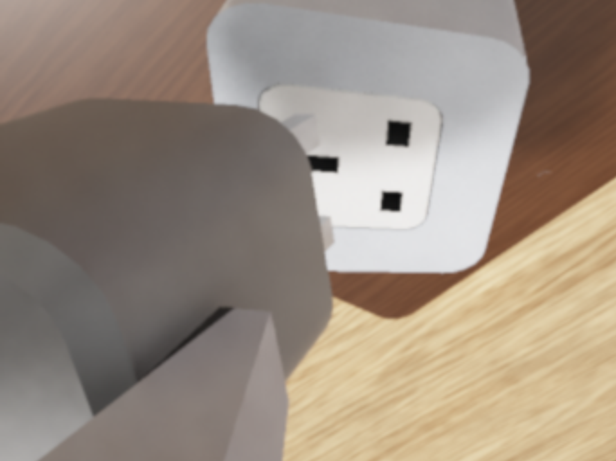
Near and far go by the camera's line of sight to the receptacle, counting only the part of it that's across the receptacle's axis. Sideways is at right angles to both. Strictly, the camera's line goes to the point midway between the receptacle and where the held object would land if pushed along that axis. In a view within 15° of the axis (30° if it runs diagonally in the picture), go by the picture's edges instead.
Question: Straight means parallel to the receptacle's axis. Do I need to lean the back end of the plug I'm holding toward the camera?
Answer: No.
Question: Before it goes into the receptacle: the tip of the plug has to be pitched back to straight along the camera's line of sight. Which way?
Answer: Toward the lens
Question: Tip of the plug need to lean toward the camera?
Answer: Yes
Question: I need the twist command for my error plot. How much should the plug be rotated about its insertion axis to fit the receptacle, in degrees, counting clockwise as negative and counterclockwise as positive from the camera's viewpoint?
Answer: -14°
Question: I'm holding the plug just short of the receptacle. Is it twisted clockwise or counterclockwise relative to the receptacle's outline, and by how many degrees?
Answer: Counterclockwise, 14 degrees.
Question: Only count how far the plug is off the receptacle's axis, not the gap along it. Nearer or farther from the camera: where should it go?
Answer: farther
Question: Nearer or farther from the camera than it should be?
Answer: nearer
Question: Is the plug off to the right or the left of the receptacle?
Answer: It's off to the left.
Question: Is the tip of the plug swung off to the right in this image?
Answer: Yes.
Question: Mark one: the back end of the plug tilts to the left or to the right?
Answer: left
